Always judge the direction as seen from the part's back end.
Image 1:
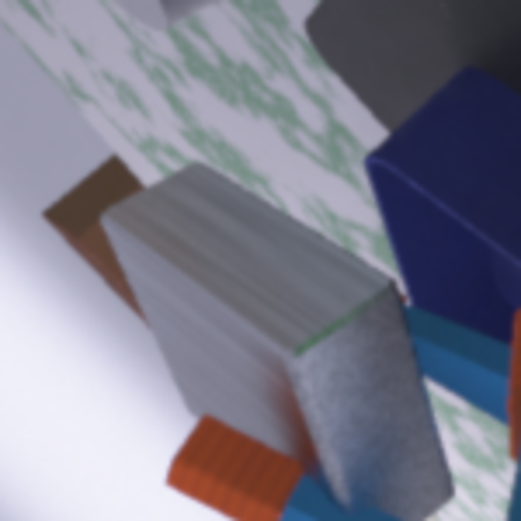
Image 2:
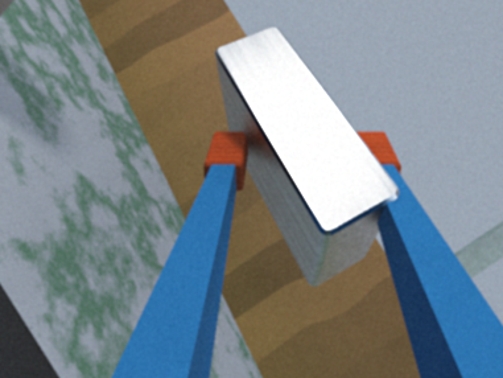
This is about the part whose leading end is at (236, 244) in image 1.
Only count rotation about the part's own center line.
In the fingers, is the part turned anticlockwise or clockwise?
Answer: Anticlockwise
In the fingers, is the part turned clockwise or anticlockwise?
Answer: Anticlockwise
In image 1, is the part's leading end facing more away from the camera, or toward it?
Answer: Toward
